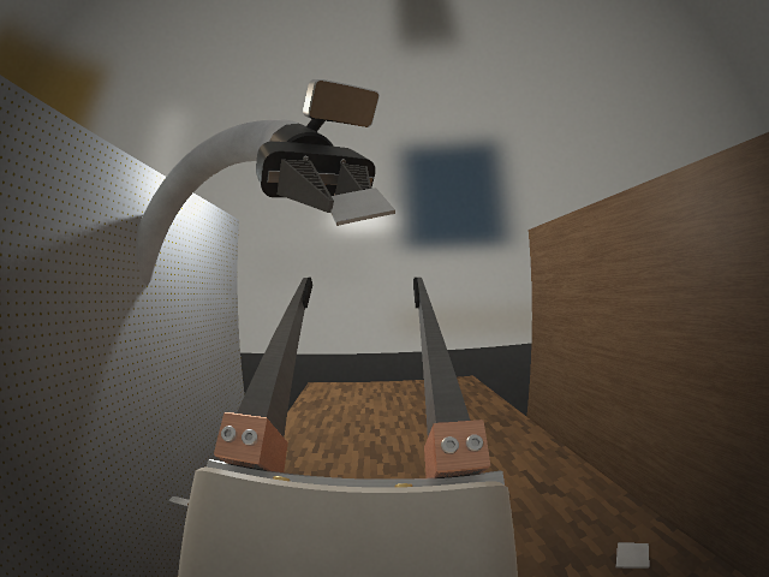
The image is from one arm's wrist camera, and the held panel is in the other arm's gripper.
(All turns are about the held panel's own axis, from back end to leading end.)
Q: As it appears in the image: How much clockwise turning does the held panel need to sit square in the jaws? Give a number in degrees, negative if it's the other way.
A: 18
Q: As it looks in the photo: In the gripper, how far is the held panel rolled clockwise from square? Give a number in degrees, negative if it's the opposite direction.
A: -18
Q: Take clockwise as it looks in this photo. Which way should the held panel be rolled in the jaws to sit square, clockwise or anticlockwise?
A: clockwise
